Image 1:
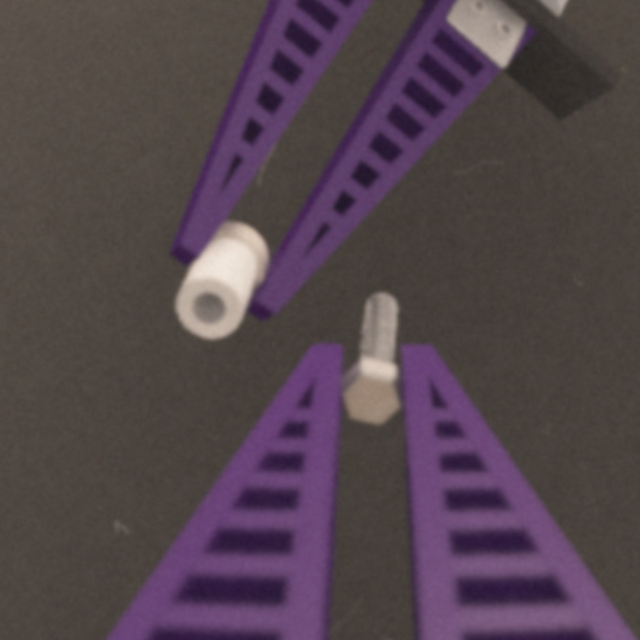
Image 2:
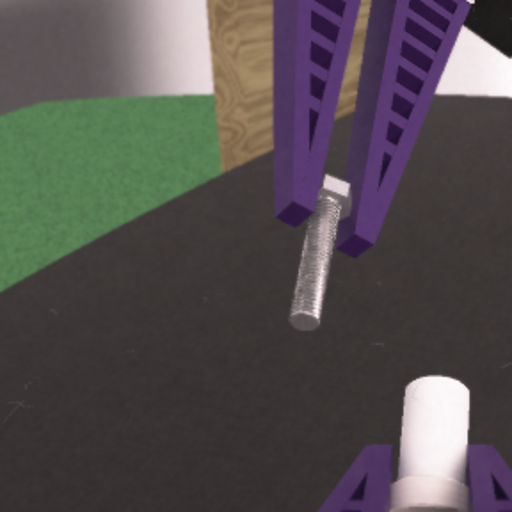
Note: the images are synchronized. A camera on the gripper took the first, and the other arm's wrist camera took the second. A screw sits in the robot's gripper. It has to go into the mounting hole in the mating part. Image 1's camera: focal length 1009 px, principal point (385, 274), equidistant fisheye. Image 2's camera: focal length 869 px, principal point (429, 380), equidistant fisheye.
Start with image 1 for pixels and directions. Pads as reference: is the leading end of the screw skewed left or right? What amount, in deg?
Right, 3°

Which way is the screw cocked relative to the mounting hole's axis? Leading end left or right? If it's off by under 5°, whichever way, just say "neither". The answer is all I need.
neither

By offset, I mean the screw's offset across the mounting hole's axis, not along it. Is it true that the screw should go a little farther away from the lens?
Yes

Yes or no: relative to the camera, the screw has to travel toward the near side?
No

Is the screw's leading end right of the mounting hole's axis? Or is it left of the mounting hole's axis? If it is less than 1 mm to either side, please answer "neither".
Right

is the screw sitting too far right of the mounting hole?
yes

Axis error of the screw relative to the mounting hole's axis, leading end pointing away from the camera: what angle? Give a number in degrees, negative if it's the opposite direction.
-3

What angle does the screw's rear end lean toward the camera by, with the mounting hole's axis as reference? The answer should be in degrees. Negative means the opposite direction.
-3
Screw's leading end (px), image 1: (381, 306)
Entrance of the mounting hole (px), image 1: (208, 308)
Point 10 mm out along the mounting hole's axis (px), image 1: (197, 333)
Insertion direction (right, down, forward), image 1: [0.01, -0.36, 0.93]
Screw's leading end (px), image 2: (304, 322)
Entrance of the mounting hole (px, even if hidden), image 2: (437, 391)
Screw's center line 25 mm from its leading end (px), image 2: (326, 208)
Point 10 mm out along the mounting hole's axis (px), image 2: (440, 342)
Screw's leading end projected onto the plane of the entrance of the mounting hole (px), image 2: (303, 323)
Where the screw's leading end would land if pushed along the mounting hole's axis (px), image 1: (381, 306)
